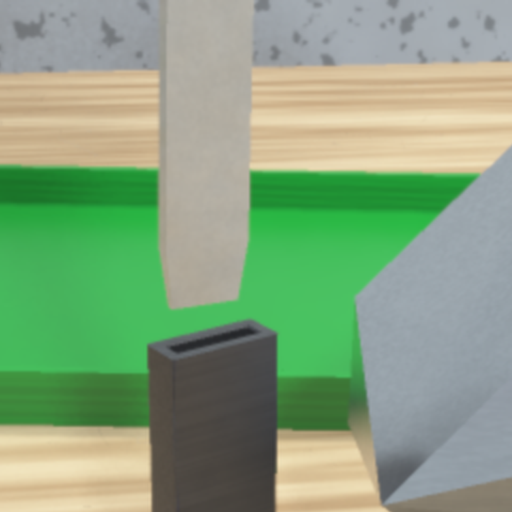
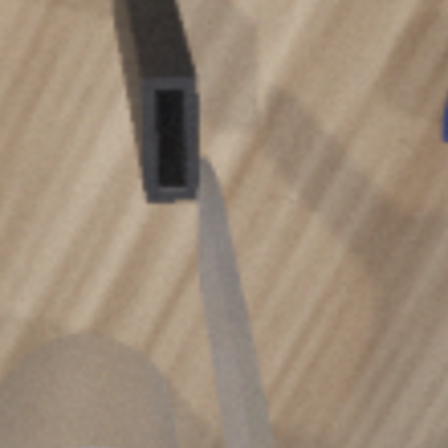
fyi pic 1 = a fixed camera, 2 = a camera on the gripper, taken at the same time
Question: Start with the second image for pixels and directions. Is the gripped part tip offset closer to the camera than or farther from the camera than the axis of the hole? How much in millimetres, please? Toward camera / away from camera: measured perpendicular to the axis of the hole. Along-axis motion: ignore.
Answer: 3.6 mm farther
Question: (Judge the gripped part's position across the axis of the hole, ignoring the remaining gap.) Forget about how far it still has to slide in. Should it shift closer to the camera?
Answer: Yes
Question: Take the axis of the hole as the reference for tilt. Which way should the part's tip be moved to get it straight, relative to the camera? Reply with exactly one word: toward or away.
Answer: toward
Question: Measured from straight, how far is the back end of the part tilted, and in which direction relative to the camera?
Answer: 3°, toward the camera
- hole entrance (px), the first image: x=213, y=338
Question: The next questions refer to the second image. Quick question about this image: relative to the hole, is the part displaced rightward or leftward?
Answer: It's displaced rightward.
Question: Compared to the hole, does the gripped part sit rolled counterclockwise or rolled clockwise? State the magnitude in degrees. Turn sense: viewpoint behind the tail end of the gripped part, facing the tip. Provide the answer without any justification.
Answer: 4° clockwise
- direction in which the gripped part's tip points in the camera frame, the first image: [-0.04, 0.91, 0.40]
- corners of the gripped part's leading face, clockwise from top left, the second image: x=199, y=156, x=208, y=157, x=205, y=232, x=196, y=232
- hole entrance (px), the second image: x=171, y=140
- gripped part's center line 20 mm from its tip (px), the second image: x=221, y=297
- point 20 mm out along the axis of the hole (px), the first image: x=211, y=191
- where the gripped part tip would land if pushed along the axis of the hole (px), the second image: x=195, y=163
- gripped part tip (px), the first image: x=203, y=303
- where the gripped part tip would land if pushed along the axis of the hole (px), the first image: x=203, y=350
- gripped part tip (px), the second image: x=202, y=194
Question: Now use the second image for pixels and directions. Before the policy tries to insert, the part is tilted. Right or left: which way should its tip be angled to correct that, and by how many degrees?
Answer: Left, 2 degrees
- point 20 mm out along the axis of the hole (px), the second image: x=193, y=242
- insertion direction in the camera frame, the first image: [-0.02, 0.89, 0.46]
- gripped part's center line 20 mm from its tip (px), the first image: x=205, y=148
